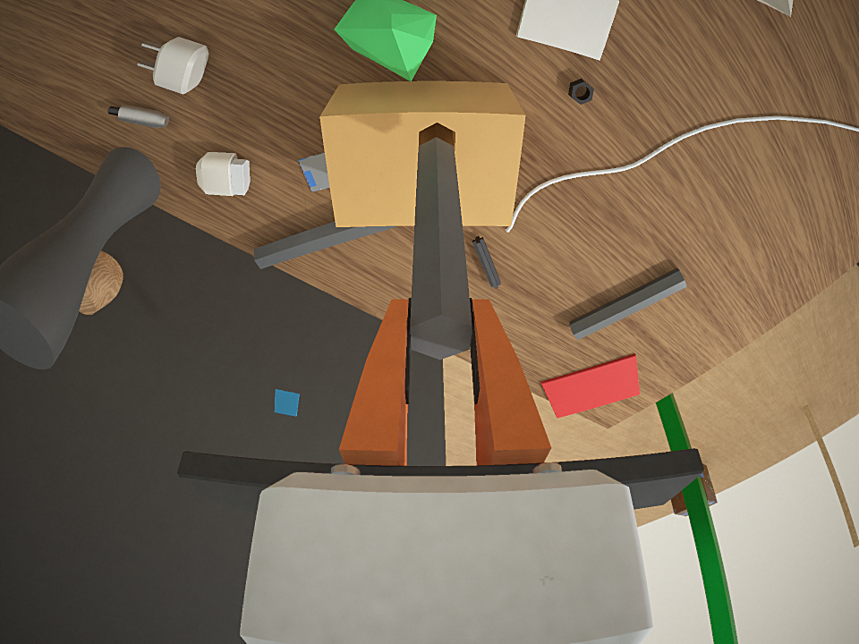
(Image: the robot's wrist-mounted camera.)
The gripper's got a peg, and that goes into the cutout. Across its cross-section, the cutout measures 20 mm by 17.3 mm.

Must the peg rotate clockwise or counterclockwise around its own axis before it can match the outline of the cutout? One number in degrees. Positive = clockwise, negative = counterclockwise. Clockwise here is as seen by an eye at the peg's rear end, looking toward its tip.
0

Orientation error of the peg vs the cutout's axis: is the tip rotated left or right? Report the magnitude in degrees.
0°

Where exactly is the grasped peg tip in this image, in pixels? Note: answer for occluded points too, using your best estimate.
(436, 155)

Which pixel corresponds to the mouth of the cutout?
(436, 141)

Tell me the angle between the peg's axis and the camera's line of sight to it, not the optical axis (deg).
26°

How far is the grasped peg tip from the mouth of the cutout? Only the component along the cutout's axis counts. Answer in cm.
1.58 cm

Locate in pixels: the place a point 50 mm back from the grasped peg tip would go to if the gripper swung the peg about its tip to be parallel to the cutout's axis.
(438, 216)

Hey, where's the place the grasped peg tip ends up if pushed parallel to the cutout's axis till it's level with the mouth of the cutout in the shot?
(435, 141)
